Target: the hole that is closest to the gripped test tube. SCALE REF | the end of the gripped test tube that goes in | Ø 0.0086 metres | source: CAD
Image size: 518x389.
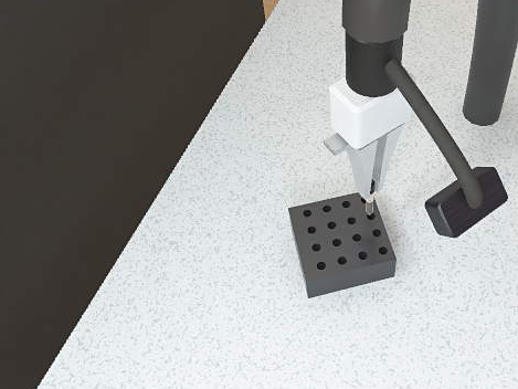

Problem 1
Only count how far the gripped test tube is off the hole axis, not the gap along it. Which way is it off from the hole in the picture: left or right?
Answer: Left

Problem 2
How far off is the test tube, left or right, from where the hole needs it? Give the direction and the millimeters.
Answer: 2 mm left
